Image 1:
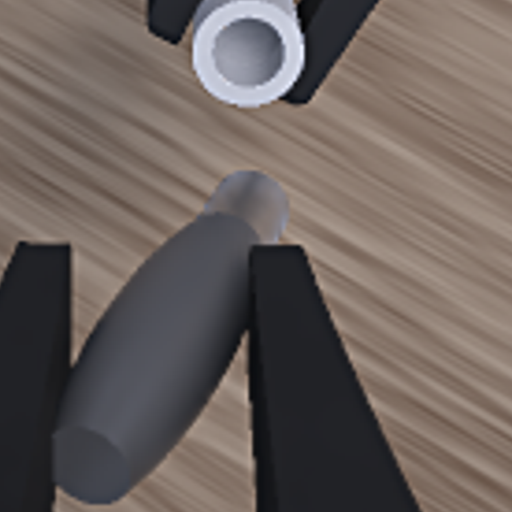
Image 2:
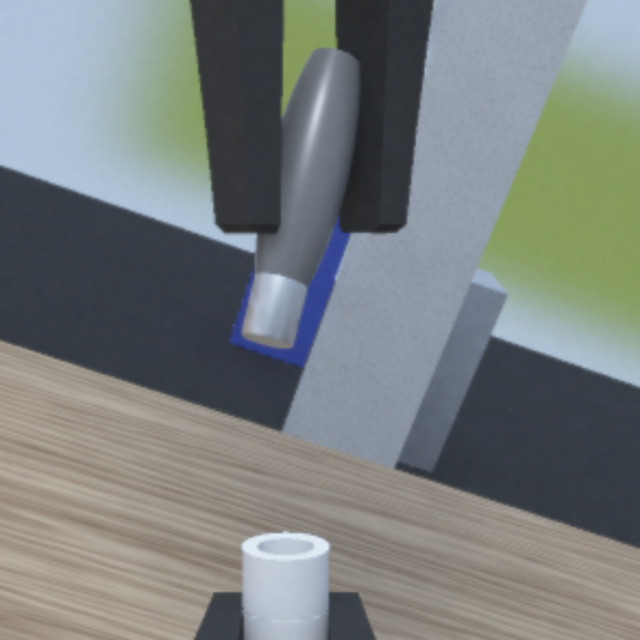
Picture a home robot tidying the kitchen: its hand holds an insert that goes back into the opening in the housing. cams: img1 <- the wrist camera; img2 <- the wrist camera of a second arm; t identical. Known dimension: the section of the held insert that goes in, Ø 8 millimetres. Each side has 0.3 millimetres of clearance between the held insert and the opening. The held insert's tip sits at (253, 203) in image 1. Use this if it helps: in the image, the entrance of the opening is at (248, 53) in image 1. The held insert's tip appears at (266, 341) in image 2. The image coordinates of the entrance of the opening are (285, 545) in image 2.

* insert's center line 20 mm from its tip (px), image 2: (298, 212)
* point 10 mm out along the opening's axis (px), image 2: (285, 481)
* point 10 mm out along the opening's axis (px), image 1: (251, 79)
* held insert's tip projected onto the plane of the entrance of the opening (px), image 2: (268, 533)
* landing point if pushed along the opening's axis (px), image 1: (244, 107)
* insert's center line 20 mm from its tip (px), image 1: (186, 308)
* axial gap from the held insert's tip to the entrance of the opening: 30.0 mm
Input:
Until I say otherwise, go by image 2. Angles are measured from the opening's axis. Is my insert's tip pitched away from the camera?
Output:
No.
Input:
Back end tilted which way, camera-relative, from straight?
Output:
Away from the camera.
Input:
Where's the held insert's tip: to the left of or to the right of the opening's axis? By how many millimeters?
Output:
2.7 mm left
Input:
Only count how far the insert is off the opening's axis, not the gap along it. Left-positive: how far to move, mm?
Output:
-2.7 mm
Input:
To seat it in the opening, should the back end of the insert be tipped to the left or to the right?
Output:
left
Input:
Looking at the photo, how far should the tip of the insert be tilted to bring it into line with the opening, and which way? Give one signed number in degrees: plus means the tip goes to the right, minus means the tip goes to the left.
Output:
14°
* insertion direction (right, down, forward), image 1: [0.02, -0.29, 0.96]
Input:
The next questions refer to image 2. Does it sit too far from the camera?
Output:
Yes.
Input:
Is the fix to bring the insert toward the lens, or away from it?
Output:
Toward the lens, 6.2 mm.
